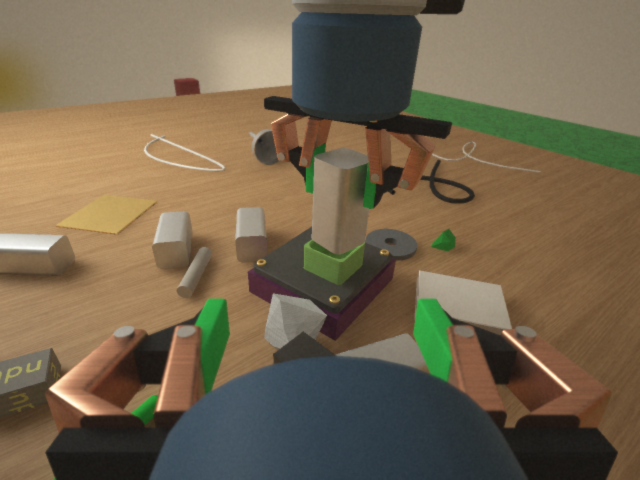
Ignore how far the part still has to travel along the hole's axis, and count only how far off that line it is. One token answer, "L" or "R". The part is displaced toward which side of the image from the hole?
R
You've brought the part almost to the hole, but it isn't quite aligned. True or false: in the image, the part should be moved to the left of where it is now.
True
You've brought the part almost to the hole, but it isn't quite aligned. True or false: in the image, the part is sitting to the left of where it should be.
False
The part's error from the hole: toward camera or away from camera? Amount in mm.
Toward camera, 26.6 mm.
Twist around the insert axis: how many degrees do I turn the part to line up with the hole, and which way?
12°, counterclockwise
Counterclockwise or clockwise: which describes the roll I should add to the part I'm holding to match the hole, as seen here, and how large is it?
Counterclockwise, 12°.
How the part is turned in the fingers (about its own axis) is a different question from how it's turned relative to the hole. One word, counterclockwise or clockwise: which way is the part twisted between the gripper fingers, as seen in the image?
clockwise
